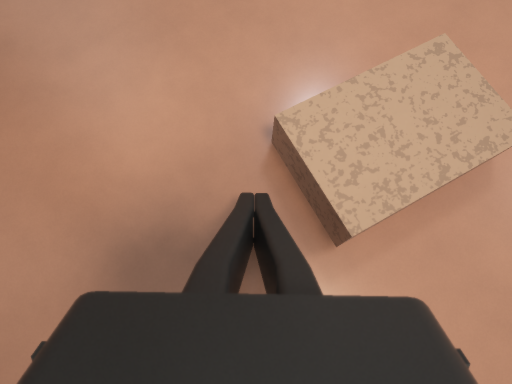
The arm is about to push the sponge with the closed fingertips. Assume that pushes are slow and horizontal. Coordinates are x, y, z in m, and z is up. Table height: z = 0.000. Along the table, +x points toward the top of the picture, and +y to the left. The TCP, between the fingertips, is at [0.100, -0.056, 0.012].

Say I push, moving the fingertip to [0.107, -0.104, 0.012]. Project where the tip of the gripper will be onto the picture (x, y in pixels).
[346, 200]

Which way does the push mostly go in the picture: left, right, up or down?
right

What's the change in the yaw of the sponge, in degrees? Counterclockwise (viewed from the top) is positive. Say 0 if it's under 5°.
10

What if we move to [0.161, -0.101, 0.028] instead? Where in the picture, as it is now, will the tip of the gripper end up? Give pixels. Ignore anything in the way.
[341, 93]
